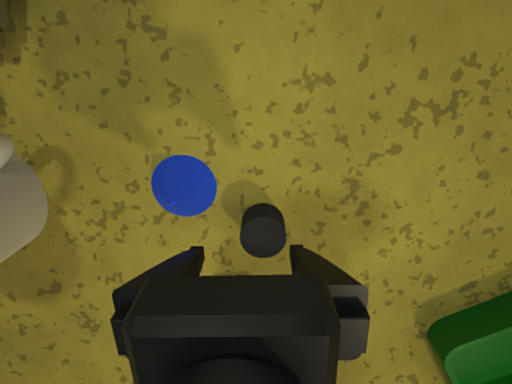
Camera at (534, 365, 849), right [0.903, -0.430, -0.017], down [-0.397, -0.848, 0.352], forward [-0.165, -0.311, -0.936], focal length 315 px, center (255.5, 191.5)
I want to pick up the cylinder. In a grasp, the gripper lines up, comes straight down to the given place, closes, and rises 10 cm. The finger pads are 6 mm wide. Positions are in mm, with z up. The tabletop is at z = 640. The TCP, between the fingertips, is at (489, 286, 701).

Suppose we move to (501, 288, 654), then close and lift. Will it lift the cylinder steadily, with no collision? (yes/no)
no
